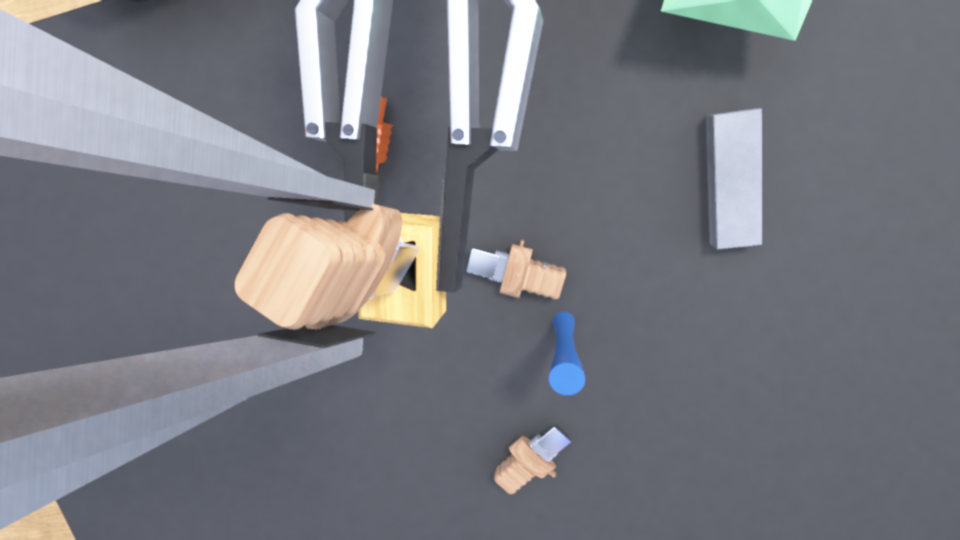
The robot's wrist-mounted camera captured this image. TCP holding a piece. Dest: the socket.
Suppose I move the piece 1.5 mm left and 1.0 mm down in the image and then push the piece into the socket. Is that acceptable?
No. That move goes the wrong way. Tilt the piece's rear end 16.0° down in the image, pivoting on its tip. Twist it 26.4° counterclockwise, as seen from its rear end. Move the piece 1.5 mm right and 1.0 mm down in the image. Then guide it straight in.

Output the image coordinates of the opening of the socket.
(405, 265)

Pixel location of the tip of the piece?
(399, 264)

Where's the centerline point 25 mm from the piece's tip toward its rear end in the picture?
(370, 266)

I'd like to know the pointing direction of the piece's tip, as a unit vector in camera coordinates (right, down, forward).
[0.19, -0.02, 0.98]

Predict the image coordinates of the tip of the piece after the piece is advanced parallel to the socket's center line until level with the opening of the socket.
(401, 262)

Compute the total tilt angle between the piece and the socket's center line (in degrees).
16.1
